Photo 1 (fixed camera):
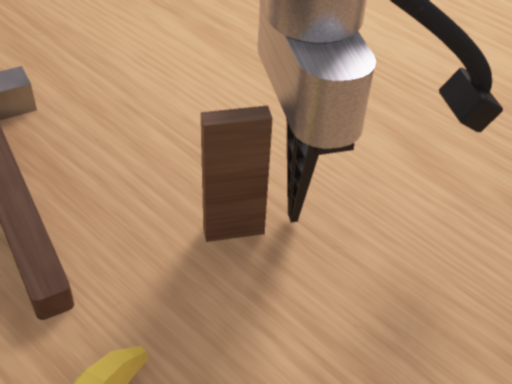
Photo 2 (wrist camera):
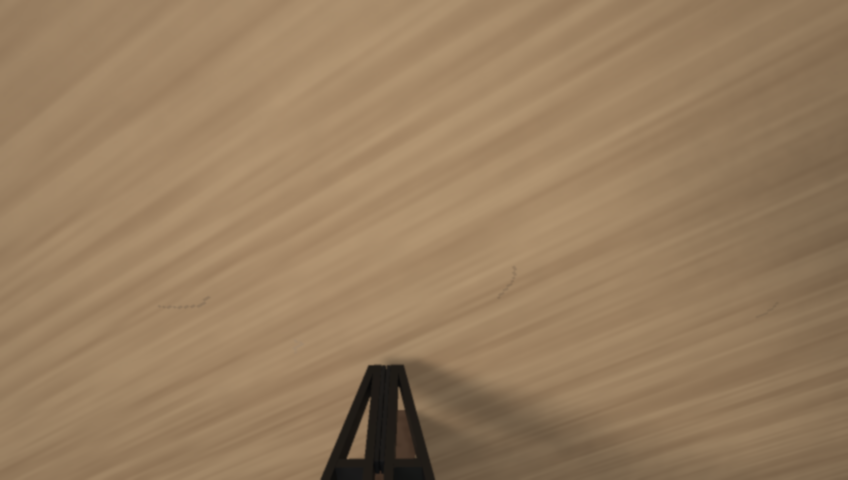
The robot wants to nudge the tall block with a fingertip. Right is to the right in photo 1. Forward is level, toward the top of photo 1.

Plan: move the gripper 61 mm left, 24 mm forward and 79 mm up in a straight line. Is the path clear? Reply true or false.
false
